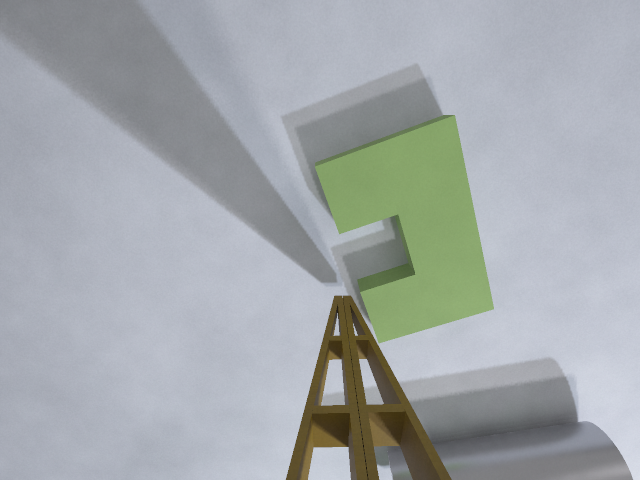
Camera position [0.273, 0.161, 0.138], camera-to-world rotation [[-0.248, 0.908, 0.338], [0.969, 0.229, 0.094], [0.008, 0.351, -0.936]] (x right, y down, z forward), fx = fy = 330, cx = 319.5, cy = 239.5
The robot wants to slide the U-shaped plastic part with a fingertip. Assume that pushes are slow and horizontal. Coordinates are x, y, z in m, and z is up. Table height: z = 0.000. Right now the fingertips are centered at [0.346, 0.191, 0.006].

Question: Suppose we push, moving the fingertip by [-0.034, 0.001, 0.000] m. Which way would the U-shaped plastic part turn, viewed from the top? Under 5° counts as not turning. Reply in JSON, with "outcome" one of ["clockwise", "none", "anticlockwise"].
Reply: {"outcome": "none"}

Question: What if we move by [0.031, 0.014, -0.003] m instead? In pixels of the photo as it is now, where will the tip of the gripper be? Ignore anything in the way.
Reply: [351, 354]

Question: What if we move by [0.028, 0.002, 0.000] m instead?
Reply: [330, 349]
